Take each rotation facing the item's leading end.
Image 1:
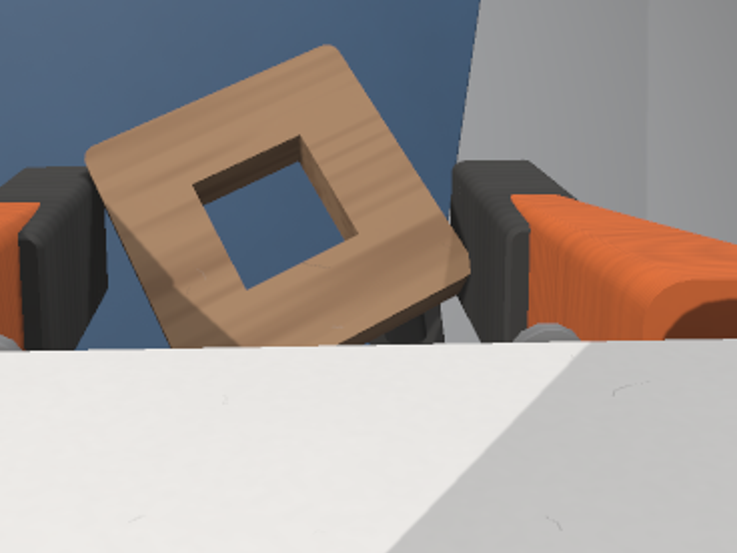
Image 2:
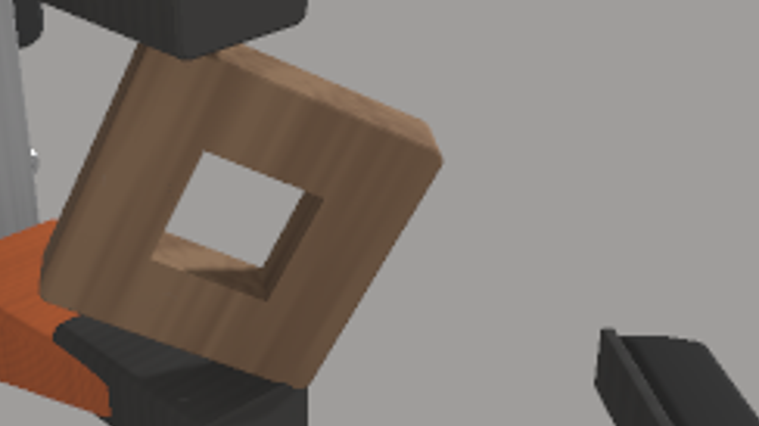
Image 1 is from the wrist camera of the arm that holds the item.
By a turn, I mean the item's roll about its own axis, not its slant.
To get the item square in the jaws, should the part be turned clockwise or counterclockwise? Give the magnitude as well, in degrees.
Counterclockwise, 27 degrees
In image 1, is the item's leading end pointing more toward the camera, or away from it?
Away
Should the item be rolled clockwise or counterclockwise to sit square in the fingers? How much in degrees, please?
Counterclockwise, 27 degrees
